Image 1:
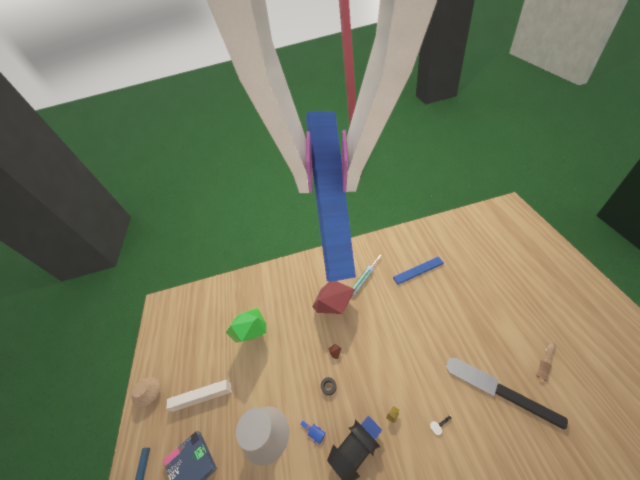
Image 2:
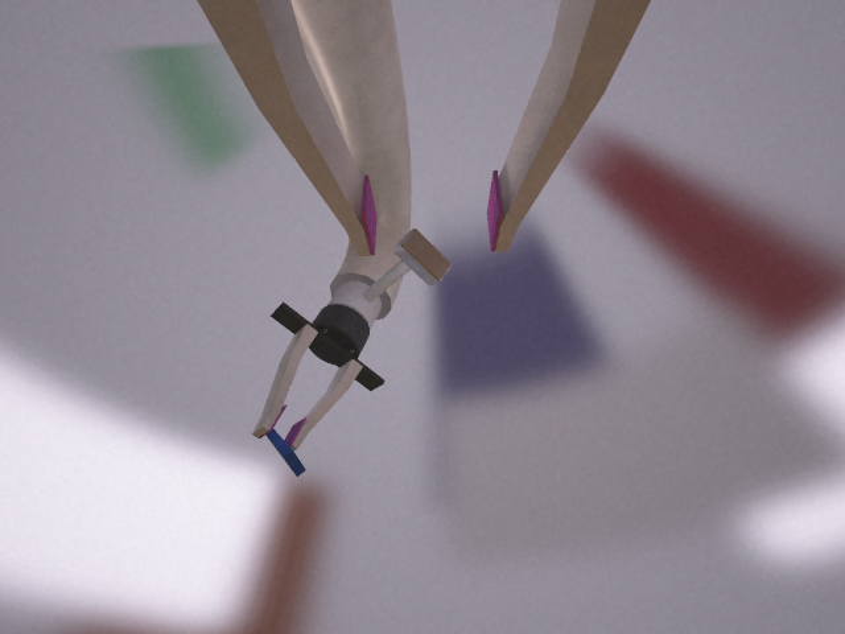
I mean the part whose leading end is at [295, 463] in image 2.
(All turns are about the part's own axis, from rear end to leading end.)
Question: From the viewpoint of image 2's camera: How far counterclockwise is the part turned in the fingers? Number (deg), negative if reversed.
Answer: -21

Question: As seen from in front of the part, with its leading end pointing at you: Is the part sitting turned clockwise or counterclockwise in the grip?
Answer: Clockwise

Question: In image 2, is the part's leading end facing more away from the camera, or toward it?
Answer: Toward

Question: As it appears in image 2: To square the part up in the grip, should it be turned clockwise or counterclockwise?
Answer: Counterclockwise

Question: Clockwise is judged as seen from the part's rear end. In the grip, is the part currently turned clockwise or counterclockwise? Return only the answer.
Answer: Counterclockwise
